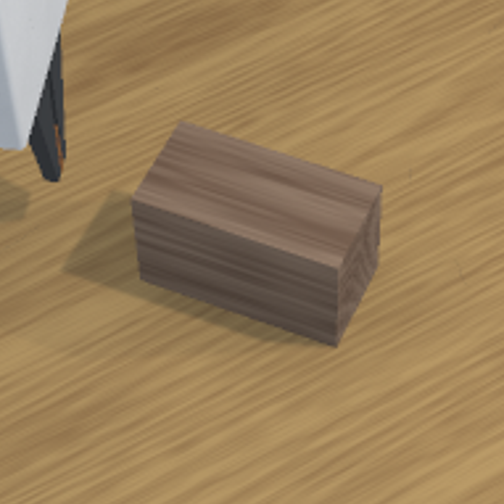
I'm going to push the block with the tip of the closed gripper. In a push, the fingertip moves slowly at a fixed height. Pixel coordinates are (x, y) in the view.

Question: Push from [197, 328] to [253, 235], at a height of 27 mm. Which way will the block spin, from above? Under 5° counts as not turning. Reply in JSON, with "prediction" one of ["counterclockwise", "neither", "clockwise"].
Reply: {"prediction": "neither"}

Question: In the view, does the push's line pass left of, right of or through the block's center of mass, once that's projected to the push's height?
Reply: Through it

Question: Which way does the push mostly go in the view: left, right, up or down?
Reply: up
